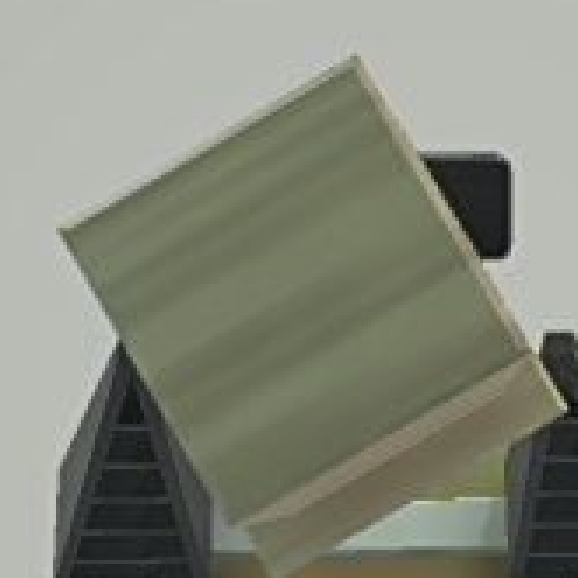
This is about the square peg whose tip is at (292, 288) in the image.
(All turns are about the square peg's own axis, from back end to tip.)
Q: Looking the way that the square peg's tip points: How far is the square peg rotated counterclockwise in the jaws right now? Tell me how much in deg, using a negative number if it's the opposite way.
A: -29.3
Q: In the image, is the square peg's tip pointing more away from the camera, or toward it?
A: Toward
